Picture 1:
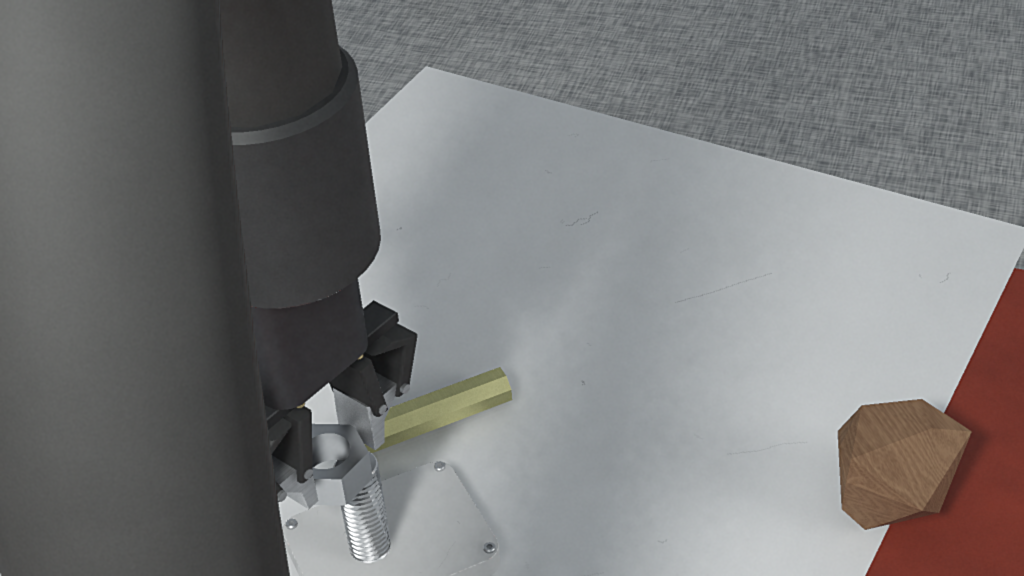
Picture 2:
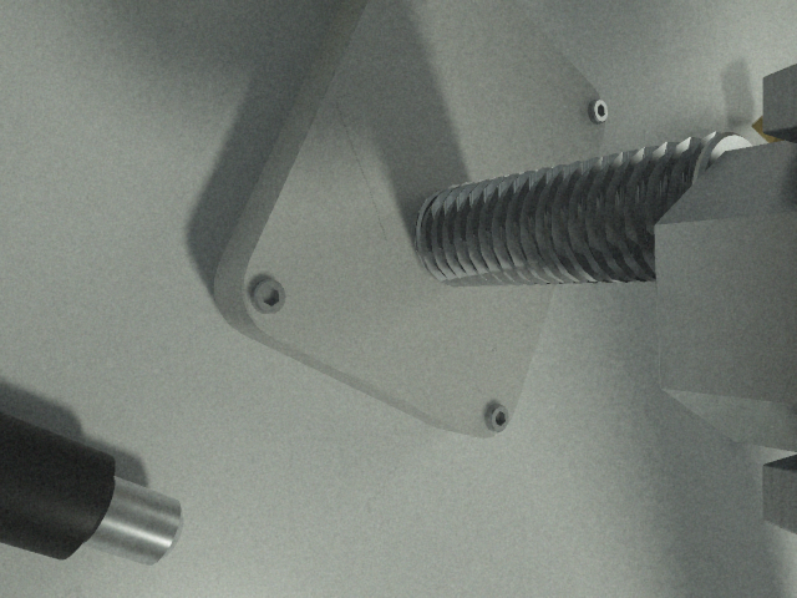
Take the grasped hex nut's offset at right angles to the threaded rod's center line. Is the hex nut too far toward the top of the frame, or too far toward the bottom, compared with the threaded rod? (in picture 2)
Too far toward the bottom
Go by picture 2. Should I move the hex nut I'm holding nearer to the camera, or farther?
I should move it farther.
